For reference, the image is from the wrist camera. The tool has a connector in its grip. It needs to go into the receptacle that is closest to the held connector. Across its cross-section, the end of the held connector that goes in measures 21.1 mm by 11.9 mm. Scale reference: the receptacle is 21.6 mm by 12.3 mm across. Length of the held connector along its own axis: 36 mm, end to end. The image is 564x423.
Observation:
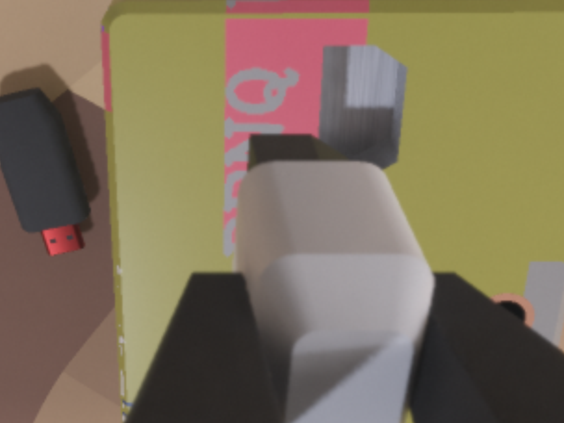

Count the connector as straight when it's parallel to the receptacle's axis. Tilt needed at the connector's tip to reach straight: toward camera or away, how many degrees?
Away, 4°
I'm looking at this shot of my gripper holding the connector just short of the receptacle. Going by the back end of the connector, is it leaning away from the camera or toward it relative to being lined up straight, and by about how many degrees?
Away from the camera, 4°
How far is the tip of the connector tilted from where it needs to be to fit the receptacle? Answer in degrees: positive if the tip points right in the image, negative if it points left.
-7°
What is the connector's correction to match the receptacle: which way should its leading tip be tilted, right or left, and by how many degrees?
Right, 7 degrees
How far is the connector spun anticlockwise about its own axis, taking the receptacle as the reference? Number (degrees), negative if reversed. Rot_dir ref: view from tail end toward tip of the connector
-2
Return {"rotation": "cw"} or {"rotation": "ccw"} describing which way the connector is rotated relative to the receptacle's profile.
{"rotation": "cw"}
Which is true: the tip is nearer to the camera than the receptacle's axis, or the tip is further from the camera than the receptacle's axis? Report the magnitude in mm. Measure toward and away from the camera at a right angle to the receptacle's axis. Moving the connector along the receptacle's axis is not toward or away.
nearer, 2.2 mm
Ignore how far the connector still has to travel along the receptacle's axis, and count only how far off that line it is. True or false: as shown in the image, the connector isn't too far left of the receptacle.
False
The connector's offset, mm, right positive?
-10.5 mm
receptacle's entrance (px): [360, 115]
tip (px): [291, 211]
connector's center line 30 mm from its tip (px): [333, 360]
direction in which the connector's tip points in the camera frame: [0.00, -0.54, 0.84]
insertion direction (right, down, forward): [0.13, -0.50, 0.86]
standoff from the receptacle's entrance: 34.4 mm
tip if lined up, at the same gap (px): [380, 216]
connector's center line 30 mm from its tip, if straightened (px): [295, 346]
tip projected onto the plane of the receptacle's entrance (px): [289, 111]
